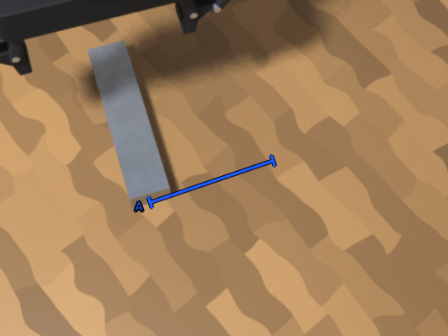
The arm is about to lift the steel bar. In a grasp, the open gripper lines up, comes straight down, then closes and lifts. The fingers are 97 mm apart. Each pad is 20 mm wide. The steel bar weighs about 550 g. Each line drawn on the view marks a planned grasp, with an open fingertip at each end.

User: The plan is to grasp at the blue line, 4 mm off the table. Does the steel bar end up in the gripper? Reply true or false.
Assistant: false
